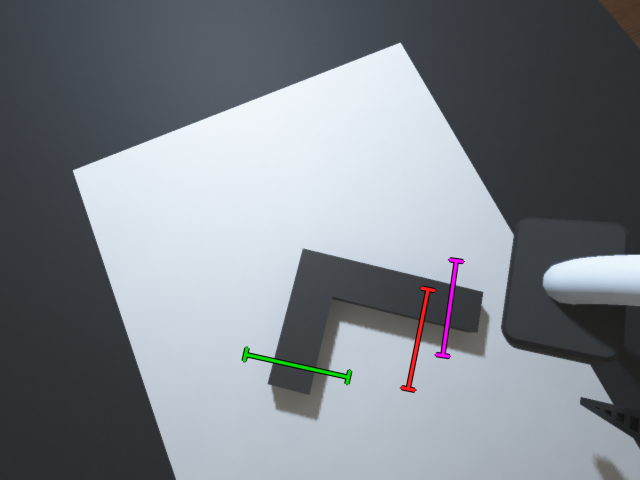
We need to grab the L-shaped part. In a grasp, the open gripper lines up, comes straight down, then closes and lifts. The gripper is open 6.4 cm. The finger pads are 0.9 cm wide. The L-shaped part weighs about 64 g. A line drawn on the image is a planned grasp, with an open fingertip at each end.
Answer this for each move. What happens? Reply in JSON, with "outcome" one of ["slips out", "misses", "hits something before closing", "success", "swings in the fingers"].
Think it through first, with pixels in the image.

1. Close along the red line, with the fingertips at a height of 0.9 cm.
Open fingertips: (408, 389) and (428, 289)
Way in: a finger hits the L-shaped part at (438, 284).
Answer: {"outcome": "hits something before closing"}
